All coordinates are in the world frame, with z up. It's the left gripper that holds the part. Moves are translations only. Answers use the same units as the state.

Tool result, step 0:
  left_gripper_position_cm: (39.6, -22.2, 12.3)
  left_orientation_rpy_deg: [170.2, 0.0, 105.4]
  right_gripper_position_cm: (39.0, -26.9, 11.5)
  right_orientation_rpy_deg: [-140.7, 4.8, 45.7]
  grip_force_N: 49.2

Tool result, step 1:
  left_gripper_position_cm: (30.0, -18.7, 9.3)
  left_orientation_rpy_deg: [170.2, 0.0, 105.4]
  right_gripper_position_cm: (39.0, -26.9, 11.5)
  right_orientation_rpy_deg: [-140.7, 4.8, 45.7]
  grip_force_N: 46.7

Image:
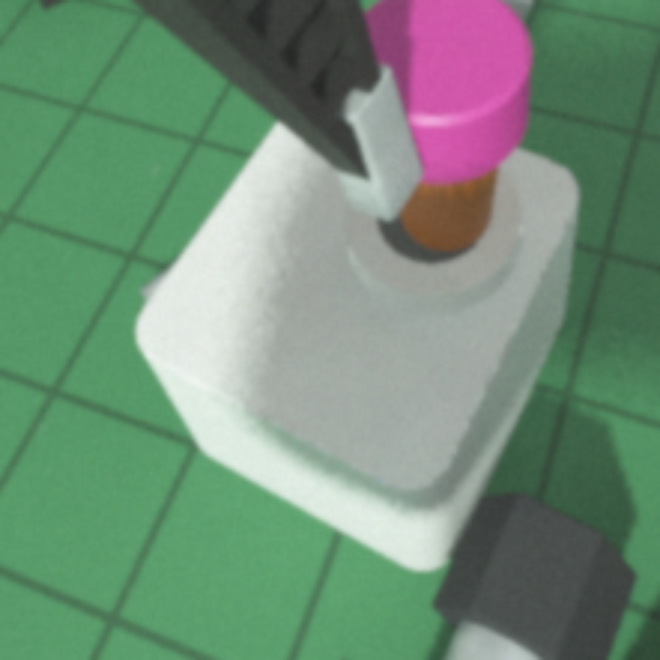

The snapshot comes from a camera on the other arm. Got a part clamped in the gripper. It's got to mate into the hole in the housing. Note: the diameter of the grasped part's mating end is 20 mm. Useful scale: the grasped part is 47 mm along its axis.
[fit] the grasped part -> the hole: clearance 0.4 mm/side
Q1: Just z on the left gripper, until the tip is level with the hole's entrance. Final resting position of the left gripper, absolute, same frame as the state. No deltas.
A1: (30.0, -18.7, 9.3)
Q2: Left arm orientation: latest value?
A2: [170.2, 0.0, 105.4]
